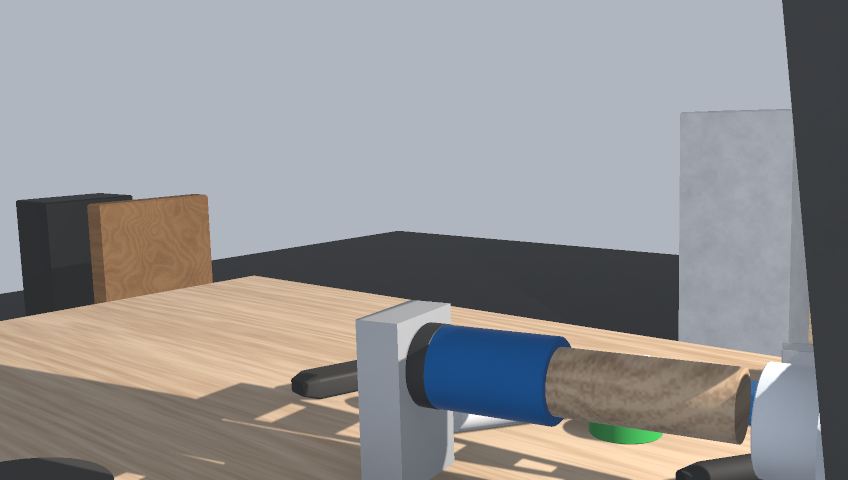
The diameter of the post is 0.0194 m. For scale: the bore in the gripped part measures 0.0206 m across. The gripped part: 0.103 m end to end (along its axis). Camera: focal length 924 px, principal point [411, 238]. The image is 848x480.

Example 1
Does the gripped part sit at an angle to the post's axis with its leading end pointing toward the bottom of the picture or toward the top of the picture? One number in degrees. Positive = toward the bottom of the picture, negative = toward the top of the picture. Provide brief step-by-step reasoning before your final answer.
Leading end at [765, 419]
10 mm back along its center line: [808, 426]
If it were straight, that would be at [808, 425]
The difference has a component of 0.6 px toward the bottom of the picture
At about 4.16 px/mm, that's 0.6 / 4.16 = 0.1 mm
Its tail end leans asin(0.1 / 10) = 1° that way, so its leading end points toward the top of the picture
So: -1

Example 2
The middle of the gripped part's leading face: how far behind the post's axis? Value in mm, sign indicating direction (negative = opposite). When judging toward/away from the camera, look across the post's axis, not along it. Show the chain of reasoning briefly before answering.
Leading end at [765, 419], post at [743, 405]
Gap along the axis ≈ 5.3 mm
Pushed straight on, it lands at [743, 416]
Its miss has a component of 1.0 px away from the viewer
Scale that way ≈ 0.8 px/mm
Offset = 1.0 / 0.8 = 1.2 mm
So: 1.2

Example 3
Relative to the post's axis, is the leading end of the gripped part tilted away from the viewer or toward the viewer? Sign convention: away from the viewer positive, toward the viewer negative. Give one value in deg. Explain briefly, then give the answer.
Leading end at [765, 419]
10 mm back along its center line: [808, 426]
If it were straight, that would be at [808, 425]
The difference has a component of 0.3 px toward the viewer
At about 0.58 px/mm, that's 0.3 / 0.58 = 0.5 mm
Its tail end leans asin(0.5 / 10) = 3° that way, so its leading end points away from the viewer
So: 3

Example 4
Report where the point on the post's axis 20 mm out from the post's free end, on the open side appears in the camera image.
[829, 416]

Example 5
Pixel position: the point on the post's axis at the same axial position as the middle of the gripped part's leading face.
[765, 408]
